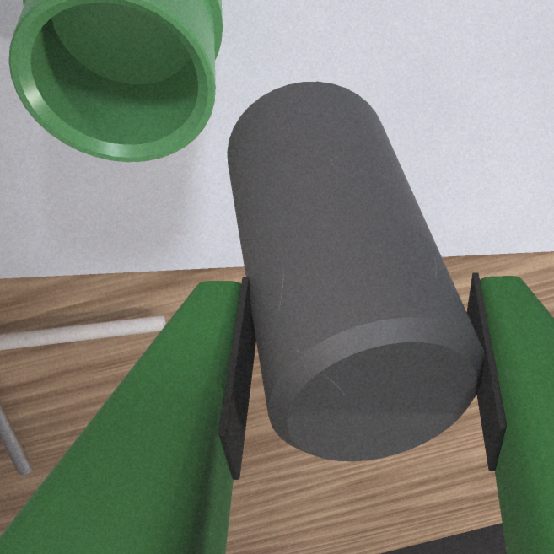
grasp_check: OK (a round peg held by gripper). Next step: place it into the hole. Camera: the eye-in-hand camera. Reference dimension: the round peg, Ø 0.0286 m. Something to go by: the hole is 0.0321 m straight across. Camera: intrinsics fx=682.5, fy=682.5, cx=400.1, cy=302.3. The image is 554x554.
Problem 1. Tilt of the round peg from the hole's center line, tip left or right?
Left
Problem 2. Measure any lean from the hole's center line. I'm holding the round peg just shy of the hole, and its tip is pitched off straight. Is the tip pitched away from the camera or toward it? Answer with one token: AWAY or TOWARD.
AWAY
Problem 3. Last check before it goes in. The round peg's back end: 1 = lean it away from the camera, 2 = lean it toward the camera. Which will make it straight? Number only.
1
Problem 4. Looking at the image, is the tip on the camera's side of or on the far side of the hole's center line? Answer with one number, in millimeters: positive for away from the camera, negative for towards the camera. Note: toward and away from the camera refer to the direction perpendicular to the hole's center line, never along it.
-8.0
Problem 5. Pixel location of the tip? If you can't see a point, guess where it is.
[306, 148]
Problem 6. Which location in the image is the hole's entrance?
[116, 84]
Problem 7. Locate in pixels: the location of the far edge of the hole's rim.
[124, 149]
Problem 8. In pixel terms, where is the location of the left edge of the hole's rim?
[30, 78]
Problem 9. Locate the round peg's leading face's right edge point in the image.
[371, 149]
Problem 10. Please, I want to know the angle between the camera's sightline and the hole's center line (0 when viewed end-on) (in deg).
31
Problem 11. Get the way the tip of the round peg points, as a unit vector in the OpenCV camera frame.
[-0.26, -0.71, 0.66]
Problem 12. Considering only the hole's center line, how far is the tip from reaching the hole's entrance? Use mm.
30.7 mm
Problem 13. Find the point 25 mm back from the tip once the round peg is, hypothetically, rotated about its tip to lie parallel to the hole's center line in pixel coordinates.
[322, 241]
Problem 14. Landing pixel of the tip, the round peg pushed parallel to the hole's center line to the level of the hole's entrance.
[292, 63]
